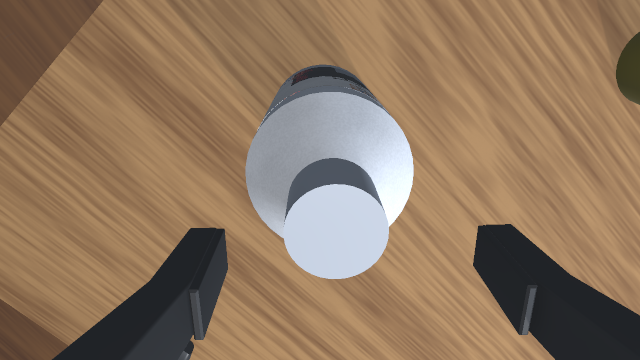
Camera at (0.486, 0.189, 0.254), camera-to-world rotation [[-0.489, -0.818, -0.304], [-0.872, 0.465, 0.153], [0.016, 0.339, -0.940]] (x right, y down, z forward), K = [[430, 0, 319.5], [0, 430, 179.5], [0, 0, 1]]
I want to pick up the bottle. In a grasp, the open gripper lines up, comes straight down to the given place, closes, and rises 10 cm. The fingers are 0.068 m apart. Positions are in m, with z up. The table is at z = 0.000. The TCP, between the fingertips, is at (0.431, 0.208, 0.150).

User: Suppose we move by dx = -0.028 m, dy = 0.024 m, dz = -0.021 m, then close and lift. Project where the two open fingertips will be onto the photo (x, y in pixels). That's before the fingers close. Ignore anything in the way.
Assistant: (226, 311) and (421, 308)

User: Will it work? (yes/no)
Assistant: no
